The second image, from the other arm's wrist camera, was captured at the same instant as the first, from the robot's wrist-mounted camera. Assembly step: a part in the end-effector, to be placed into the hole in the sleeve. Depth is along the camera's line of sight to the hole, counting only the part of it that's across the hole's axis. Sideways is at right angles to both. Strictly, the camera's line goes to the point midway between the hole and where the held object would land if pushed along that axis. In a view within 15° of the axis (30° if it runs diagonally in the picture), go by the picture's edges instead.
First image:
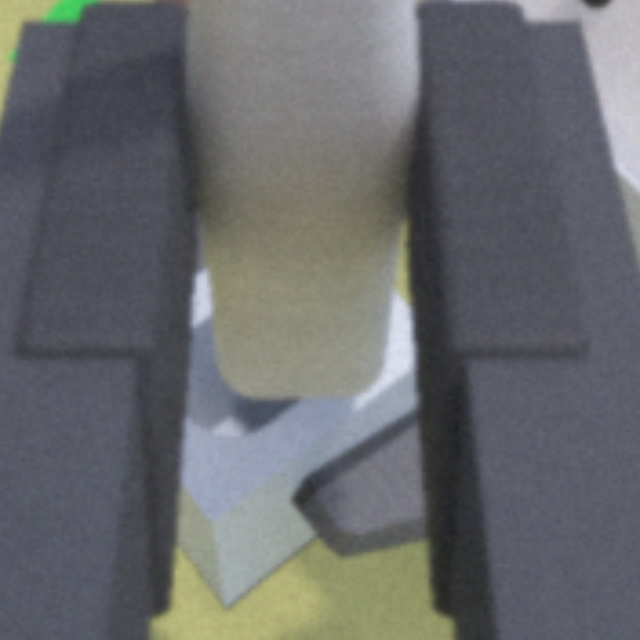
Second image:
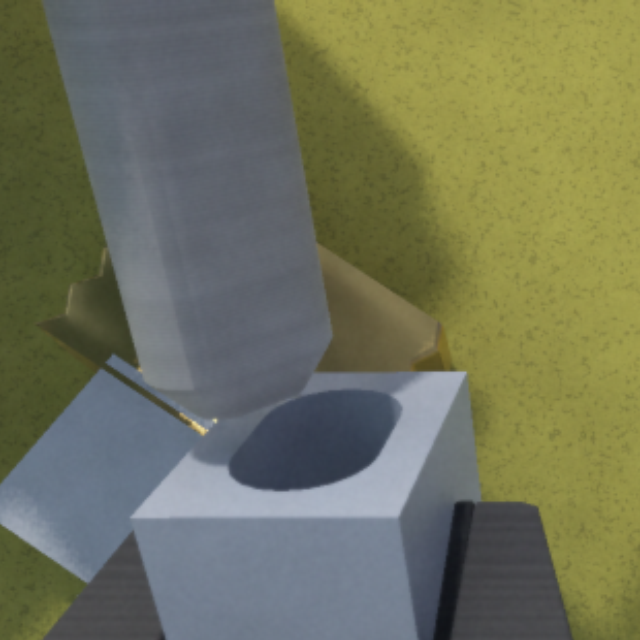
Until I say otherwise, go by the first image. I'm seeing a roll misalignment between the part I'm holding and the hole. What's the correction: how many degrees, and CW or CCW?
38° CCW

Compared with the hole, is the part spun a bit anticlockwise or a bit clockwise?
clockwise

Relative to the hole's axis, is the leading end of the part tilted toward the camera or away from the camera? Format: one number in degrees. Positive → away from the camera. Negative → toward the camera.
0

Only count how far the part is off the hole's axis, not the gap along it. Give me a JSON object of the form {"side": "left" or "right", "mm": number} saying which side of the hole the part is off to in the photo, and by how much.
{"side": "right", "mm": 3.7}

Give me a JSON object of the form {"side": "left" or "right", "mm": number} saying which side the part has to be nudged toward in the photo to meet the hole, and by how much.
{"side": "left", "mm": 3.7}

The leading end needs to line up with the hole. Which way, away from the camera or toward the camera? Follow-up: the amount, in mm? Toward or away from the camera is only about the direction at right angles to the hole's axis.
Away, 3.4 mm

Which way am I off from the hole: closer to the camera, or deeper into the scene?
Closer to the camera.
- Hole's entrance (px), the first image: [263, 350]
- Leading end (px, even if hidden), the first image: [301, 368]
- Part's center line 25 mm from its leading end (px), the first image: [301, 269]
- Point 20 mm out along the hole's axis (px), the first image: [259, 273]
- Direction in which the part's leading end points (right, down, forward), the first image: [0.00, 0.53, 0.85]
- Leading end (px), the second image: [251, 398]
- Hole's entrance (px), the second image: [319, 435]
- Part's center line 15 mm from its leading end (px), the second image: [213, 226]
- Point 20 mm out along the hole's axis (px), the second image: [276, 210]
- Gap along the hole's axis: 4.1 mm
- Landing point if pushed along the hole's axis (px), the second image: [260, 440]
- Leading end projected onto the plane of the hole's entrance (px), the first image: [301, 382]

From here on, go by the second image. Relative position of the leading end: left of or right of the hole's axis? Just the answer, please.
Left

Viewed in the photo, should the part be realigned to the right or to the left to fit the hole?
Right
